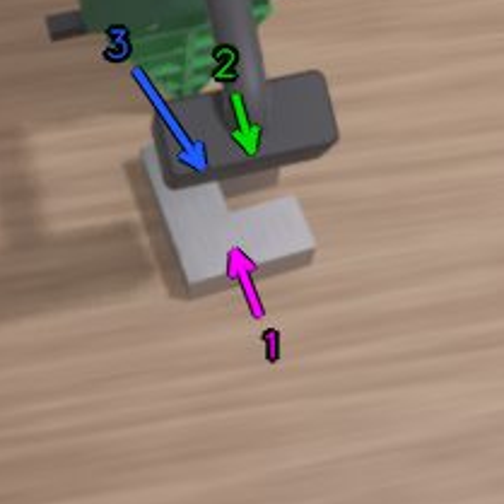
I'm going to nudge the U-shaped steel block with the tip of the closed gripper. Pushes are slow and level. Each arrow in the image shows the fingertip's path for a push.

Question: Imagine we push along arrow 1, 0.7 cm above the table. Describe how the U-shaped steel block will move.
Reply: It slides along with almost no turn.
